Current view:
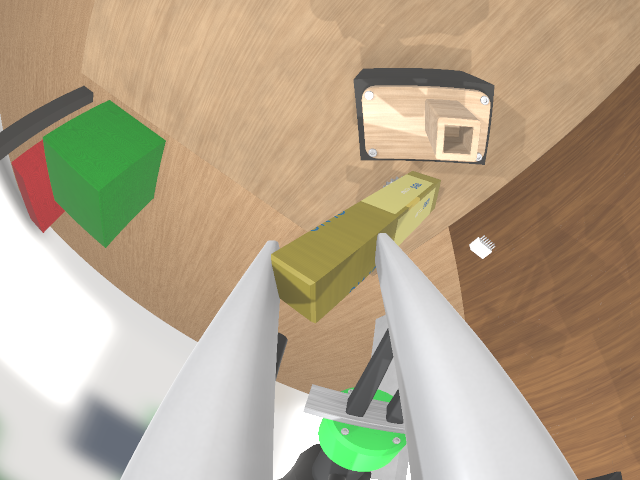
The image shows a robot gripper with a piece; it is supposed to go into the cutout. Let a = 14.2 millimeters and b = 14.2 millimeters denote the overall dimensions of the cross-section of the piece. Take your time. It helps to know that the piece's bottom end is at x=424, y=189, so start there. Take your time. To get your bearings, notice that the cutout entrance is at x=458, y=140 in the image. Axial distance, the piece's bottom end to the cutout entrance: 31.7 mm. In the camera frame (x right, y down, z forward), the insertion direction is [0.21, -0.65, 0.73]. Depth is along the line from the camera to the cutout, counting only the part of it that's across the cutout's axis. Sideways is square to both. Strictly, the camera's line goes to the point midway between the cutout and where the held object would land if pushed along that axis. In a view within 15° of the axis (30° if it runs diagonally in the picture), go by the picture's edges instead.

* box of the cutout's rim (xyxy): [443, 125, 473, 154]
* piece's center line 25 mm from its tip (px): x=401, y=207
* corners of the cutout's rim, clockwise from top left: x=445, y=125, x=473, y=127, x=470, y=154, x=443, y=153
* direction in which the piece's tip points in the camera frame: [0.66, -0.41, 0.63]
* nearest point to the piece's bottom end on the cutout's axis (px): x=474, y=166
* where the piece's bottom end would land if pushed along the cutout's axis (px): x=418, y=160
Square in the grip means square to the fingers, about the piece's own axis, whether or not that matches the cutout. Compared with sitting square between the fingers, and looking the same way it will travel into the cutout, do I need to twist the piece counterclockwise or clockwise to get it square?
counterclockwise
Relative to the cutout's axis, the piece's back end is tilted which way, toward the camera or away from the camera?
toward
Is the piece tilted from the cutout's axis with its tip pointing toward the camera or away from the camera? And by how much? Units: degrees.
22.8 degrees away
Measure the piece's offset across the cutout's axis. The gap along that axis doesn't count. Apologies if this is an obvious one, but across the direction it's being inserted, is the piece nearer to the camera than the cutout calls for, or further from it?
further
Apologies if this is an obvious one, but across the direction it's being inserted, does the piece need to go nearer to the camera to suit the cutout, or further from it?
nearer
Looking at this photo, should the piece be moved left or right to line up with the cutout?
It should be moved right.
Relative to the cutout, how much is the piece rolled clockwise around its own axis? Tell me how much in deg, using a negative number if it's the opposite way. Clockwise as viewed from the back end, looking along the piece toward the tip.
4.9
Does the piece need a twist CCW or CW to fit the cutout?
It needs a 4.9° twist CCW.
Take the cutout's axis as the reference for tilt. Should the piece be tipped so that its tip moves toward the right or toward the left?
Its tip should move toward the left.
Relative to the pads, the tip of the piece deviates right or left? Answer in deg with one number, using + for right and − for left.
42.3
